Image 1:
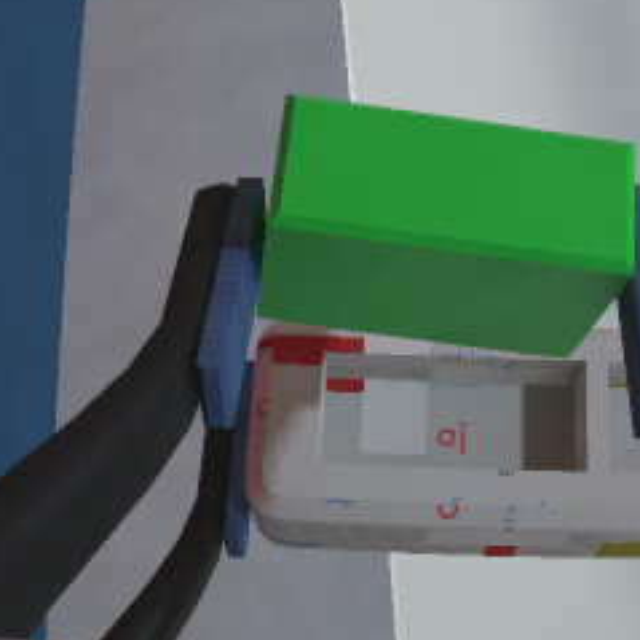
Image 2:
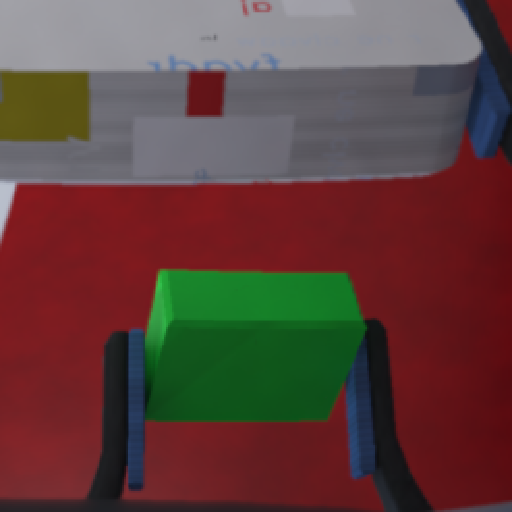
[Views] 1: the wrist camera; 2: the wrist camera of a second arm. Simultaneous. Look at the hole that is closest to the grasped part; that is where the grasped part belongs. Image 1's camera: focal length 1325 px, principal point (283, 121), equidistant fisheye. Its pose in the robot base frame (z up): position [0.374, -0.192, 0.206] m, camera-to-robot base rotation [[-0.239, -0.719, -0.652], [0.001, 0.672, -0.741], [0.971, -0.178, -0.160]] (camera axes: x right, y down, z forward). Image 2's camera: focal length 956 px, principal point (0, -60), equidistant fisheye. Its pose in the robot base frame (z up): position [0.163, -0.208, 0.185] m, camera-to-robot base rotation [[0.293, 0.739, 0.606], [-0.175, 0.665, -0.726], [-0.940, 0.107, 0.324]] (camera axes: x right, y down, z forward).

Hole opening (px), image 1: (454, 411)
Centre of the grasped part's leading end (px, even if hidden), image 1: (418, 283)
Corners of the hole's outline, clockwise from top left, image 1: (323, 351), (585, 360), (587, 471), (316, 462)
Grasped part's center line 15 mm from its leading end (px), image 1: (445, 216)
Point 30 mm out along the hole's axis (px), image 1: (474, 305)
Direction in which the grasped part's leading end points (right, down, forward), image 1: [-0.06, 0.47, 0.88]
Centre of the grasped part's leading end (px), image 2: (264, 296)
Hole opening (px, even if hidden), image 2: (248, 124)
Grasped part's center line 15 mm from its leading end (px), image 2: (241, 367)
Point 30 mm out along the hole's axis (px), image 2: (228, 300)
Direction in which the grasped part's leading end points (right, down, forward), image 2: [0.06, -0.92, -0.39]
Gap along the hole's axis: 31.0 mm
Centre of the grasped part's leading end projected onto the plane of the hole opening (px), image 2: (289, 115)
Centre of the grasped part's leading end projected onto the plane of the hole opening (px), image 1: (408, 396)

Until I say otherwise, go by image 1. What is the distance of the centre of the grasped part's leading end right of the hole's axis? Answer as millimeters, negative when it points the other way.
-5.3

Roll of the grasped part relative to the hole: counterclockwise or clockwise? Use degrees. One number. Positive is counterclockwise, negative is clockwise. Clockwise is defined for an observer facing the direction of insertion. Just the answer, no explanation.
-3

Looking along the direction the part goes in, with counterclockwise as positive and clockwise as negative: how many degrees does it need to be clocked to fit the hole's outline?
3°

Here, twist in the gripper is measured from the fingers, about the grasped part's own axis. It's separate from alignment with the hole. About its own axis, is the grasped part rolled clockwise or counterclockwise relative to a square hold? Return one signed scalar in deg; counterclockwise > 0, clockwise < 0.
-3

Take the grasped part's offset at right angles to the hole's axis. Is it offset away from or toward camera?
Away

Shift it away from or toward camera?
Toward

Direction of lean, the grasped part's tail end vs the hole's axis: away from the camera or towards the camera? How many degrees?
2 degrees towards

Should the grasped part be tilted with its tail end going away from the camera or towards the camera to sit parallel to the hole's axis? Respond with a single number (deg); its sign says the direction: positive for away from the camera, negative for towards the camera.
2

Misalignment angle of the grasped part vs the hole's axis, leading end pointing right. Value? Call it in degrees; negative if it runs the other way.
-7

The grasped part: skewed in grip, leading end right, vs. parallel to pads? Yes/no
No

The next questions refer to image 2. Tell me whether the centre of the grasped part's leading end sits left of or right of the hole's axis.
Right

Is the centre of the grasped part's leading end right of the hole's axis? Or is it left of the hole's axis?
Right
